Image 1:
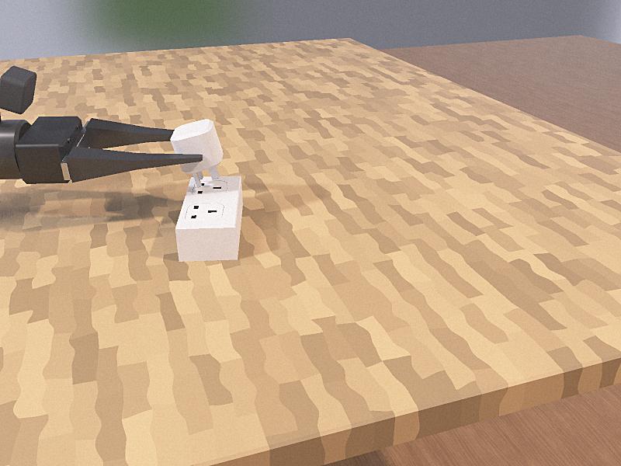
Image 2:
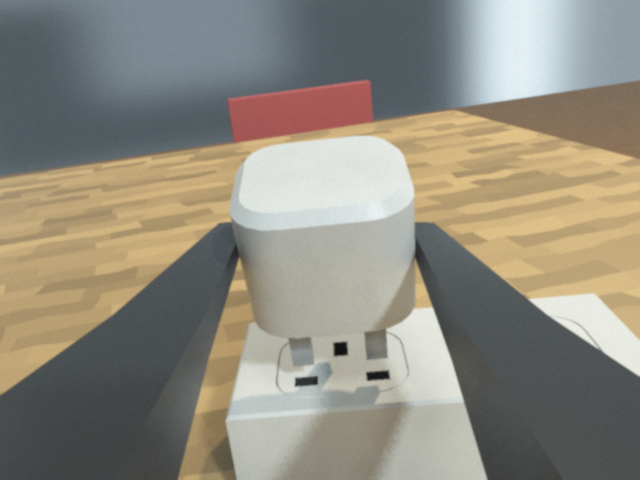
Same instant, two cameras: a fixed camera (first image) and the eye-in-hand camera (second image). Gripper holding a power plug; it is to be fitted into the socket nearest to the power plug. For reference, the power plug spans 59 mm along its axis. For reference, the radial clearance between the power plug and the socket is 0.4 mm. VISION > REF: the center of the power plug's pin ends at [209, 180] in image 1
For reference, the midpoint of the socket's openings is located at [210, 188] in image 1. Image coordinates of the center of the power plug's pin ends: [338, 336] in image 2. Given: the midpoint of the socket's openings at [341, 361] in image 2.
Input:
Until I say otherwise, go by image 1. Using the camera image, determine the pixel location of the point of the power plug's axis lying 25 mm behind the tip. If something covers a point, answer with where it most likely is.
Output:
[201, 158]
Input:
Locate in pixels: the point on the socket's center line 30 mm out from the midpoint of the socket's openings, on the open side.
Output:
[207, 161]
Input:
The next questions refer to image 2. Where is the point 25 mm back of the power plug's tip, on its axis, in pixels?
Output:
[331, 274]
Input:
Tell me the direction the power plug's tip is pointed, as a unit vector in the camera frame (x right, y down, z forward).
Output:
[0.10, 0.82, 0.56]
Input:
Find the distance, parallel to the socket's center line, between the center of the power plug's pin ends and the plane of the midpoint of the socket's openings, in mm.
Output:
9.2 mm
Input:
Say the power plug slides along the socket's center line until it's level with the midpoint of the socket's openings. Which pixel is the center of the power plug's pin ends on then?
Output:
[341, 361]
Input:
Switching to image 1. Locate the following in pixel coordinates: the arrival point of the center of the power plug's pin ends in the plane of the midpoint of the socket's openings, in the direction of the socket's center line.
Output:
[209, 188]
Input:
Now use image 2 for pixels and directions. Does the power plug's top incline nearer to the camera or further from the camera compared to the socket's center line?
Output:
Nearer
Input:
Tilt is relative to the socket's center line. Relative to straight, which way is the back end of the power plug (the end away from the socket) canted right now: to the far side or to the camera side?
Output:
Camera side
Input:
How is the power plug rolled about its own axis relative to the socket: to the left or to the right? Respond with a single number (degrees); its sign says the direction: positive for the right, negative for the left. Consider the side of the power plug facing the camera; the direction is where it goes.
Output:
+0.3
